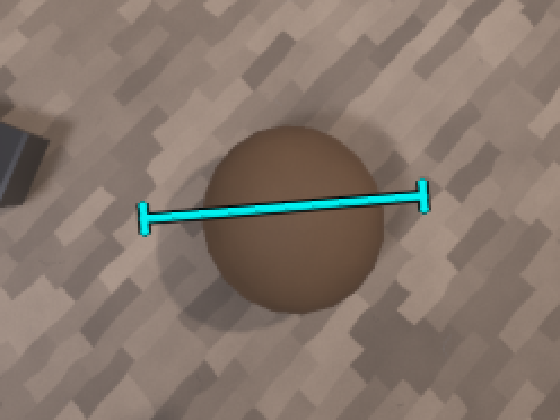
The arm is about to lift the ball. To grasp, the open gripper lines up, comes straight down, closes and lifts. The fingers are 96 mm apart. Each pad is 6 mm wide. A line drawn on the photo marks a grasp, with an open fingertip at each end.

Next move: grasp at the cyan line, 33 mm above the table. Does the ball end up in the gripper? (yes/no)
yes
